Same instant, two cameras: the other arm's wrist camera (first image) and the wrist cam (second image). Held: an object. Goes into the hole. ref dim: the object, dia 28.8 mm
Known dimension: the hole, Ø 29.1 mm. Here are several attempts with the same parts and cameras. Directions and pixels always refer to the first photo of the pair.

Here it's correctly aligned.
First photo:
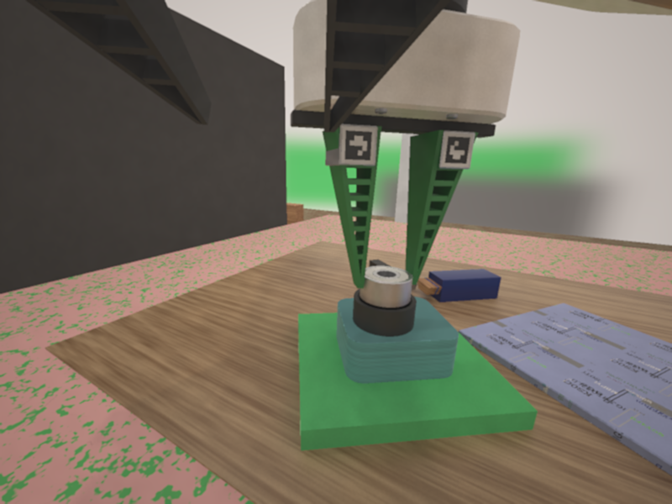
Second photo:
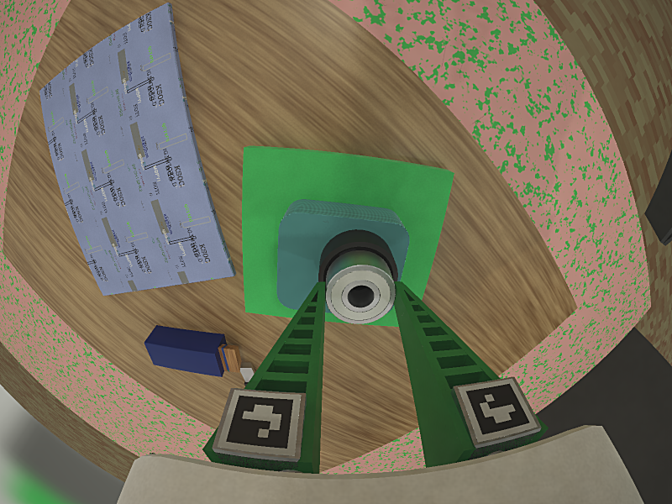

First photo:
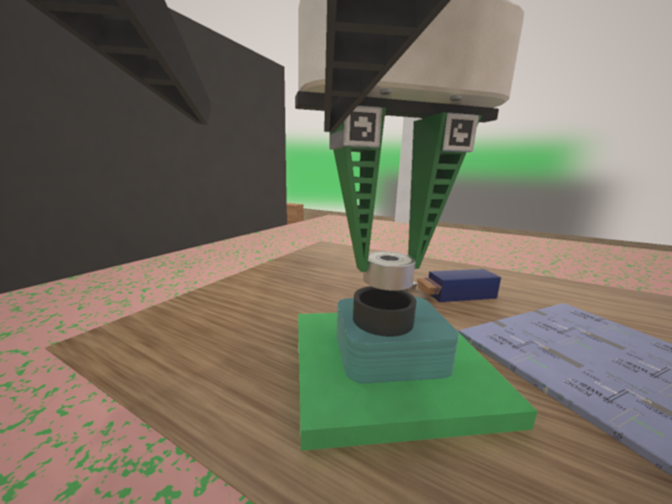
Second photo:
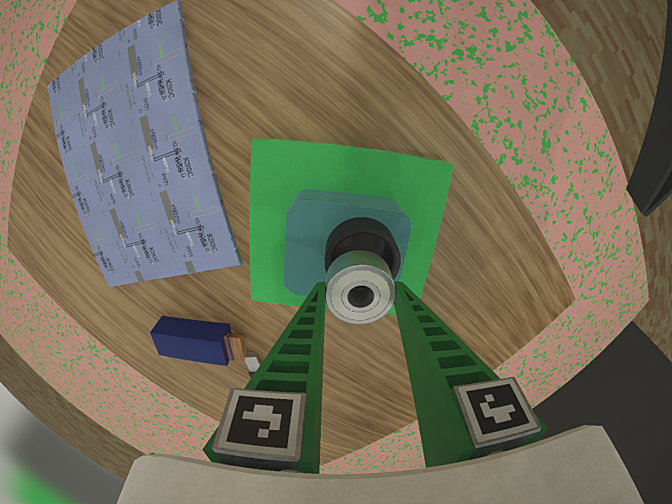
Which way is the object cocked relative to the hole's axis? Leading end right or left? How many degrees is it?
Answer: 0 deg
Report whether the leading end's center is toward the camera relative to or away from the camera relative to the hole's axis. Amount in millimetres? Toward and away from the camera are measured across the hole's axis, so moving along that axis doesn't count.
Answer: Away, 4 mm
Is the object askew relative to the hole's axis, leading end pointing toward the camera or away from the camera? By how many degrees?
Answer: 0 deg
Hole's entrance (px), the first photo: (384, 297)
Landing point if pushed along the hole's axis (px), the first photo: (386, 294)

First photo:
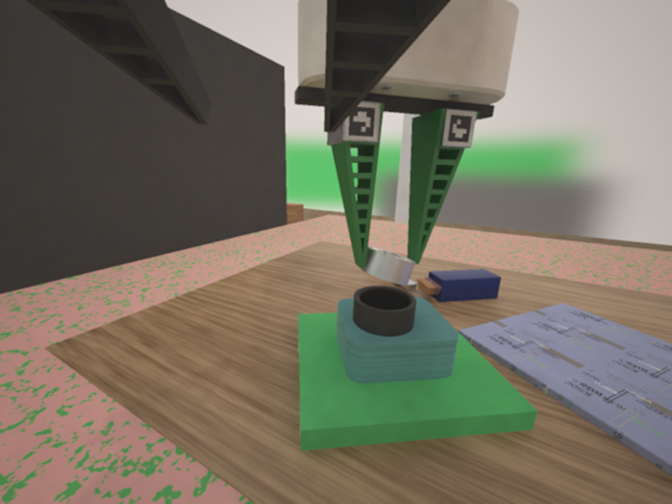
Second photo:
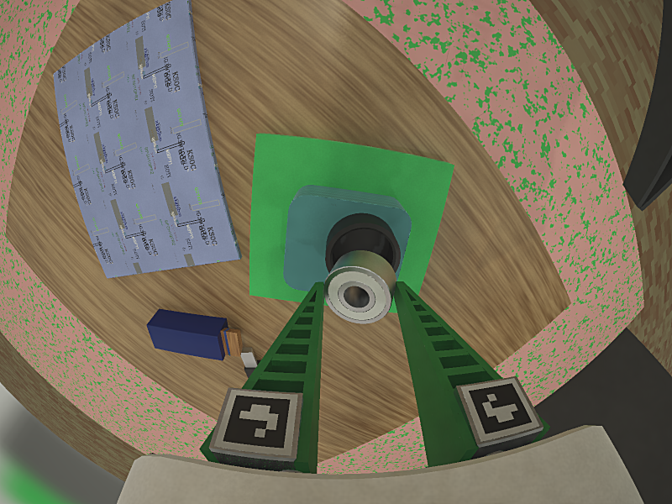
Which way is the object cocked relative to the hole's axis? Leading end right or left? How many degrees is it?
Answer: Left, 14 deg
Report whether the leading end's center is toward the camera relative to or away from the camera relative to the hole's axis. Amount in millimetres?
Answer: Away, 4 mm
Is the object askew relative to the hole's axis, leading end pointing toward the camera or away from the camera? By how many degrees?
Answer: Toward, 11 deg
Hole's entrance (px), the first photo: (384, 297)
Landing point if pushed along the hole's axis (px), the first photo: (382, 294)
